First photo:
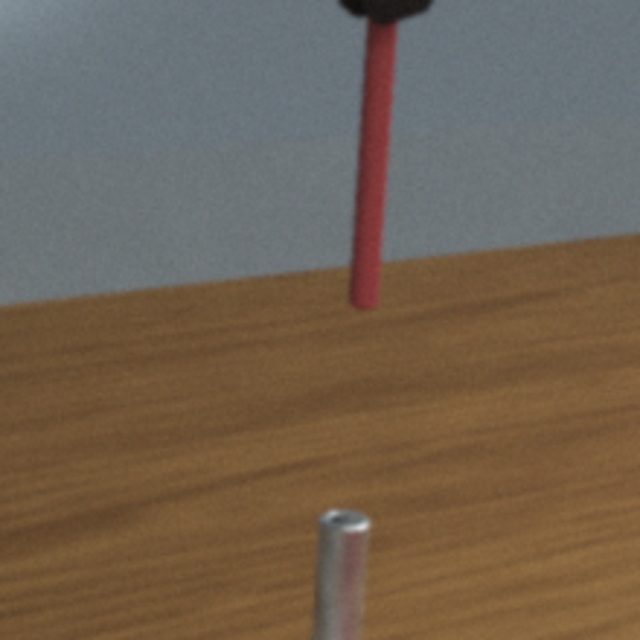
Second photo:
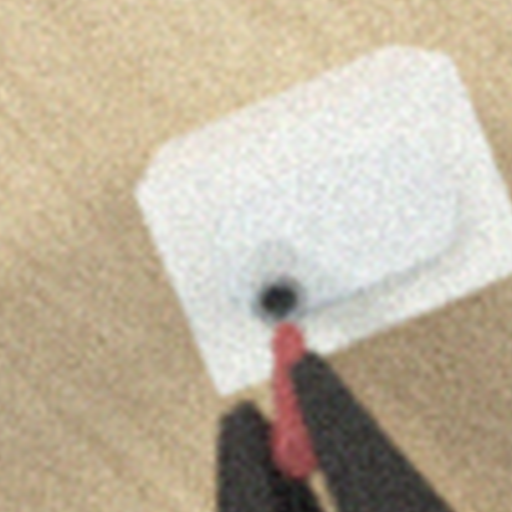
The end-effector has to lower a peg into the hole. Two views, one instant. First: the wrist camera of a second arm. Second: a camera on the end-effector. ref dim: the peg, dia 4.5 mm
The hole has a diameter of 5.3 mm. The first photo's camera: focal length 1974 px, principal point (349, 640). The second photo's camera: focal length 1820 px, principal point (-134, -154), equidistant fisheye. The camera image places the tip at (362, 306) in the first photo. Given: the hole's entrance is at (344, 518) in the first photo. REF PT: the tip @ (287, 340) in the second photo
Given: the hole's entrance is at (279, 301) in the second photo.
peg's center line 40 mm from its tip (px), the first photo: (381, 38)
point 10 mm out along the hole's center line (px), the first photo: (348, 460)
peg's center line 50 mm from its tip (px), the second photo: (297, 431)
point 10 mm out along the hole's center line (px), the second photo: (281, 312)
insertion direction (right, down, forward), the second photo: [0.20, 0.09, 0.97]
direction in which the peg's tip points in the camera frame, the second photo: [0.21, 0.09, 0.97]
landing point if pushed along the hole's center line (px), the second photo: (282, 297)
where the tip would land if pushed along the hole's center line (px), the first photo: (347, 519)
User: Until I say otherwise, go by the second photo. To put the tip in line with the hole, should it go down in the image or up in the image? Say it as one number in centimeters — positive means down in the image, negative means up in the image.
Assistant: 0.1
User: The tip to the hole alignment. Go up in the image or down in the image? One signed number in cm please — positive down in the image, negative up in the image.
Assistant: 0.1
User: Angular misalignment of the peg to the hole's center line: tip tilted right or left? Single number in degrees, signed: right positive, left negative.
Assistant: 0
